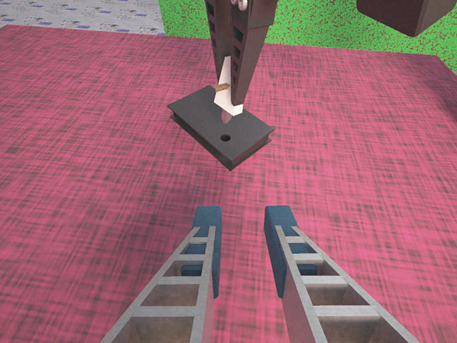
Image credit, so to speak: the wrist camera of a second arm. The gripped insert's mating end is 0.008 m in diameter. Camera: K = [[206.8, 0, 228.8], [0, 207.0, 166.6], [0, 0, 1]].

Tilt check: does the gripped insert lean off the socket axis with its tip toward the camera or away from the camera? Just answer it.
Toward
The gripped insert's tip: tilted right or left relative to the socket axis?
Left
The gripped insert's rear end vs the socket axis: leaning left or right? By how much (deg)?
Right, 8°
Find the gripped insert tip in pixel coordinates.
(225, 122)
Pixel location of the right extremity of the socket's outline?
(230, 137)
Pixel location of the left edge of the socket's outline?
(220, 137)
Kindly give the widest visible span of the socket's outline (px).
10 px
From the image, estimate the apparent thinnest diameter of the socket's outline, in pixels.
8 px
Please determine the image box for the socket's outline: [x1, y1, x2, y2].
[220, 134, 230, 141]
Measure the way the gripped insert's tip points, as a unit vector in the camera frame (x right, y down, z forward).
[-0.16, 0.69, 0.71]
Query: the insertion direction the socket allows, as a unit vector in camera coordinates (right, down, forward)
[-0.01, 0.59, 0.81]
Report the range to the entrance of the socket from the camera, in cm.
18.2 cm
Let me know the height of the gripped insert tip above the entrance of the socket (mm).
17.4 mm
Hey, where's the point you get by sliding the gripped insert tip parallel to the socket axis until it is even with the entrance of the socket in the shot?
(225, 137)
